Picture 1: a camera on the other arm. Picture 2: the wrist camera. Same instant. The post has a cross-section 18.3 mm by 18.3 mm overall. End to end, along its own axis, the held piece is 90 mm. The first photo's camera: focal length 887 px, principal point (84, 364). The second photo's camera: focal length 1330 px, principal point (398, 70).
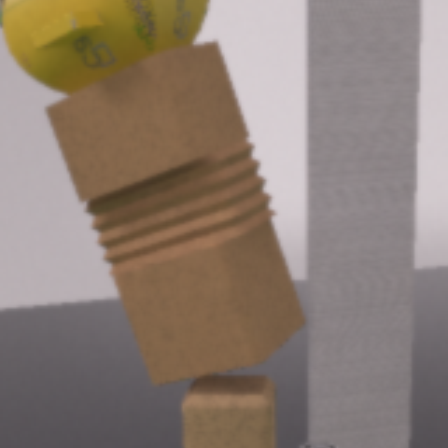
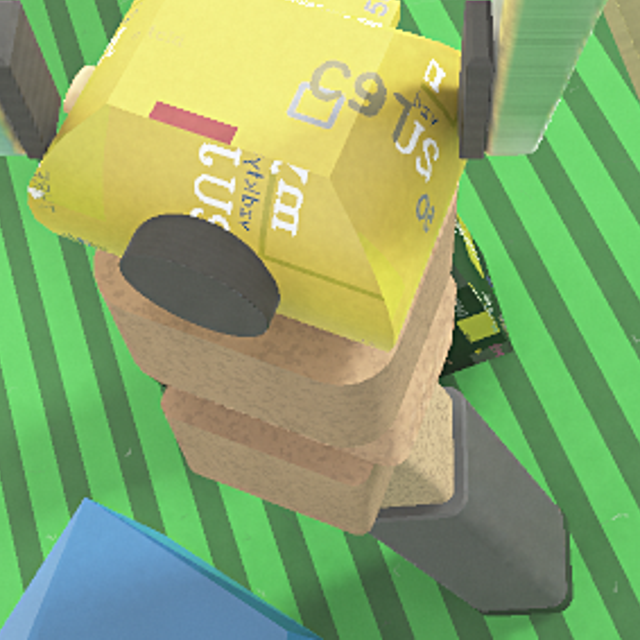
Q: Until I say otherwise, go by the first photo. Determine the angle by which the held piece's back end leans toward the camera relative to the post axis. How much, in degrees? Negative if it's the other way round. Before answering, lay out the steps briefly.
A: If it were straight, the held piece would be seen about 75° from end-on
It's seen about 77° from end-on
Its back end leans 77 - 75 = 2° away from the camera, so its leading end points toward the camera
Final answer: -2
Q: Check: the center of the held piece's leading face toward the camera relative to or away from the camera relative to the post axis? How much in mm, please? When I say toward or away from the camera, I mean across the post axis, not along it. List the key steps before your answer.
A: The first photo: leading end at (230, 353), post at (229, 384)
The second photo: leading end at (312, 411), post at (325, 381)
Let g be the gap along the axis, d the offset away from the first photo's camera, and s the offset to the right in the first photo
s ≈ 0.3 mm
In the first photo it looks 6.6 mm out along the axis: 0.96 g + 0.29 d = 6.6
In the second photo it looks -1.4 mm out along the axis: 0.47 g - 0.66 d + 0.59 s = -1.4
Solving: g = 5.1 mm, d = 6.0 mm
Final answer: 6.0 mm away
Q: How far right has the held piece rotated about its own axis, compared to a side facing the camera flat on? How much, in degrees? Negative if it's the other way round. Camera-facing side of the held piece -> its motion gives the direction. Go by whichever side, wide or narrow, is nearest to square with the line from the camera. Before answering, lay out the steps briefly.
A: Across its leading end, its midline runs from (178, 365) to (287, 341)
Square to the camera, that would run from (171, 374) to (291, 332)
So it's rolled about 29° left
Final answer: -29
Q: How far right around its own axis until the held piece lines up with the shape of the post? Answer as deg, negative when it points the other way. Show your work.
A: Across its leading end, its midline runs from (178, 365) to (287, 341)
Matched to the post, that would run from (171, 372) to (291, 334)
So it's rolled about 20° left
Final answer: 20
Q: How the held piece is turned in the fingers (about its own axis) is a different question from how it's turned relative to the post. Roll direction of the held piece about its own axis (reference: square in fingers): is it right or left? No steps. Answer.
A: left
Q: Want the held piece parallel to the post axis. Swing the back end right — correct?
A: yes
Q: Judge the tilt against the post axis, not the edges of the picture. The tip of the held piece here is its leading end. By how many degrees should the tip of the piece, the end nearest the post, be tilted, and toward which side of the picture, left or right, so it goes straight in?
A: 17° to the left
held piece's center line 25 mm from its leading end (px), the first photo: (191, 244)
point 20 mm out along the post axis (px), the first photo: (227, 290)
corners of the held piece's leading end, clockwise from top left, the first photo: (149, 387), (203, 345), (309, 320), (263, 364)
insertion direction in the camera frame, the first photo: [0.07, 0.96, 0.26]
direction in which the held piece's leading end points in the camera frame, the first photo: [0.36, 0.92, 0.17]
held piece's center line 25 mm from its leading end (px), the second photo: (301, 348)
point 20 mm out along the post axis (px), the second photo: (273, 333)
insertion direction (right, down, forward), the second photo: [0.30, 0.51, 0.81]
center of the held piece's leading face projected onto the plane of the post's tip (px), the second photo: (325, 422)
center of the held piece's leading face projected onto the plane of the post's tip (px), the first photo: (231, 376)
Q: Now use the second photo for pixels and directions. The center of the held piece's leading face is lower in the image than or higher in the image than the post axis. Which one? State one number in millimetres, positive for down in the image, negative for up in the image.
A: 6.0
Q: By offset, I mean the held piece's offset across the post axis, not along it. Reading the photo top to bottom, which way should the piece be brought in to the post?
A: Toward the top
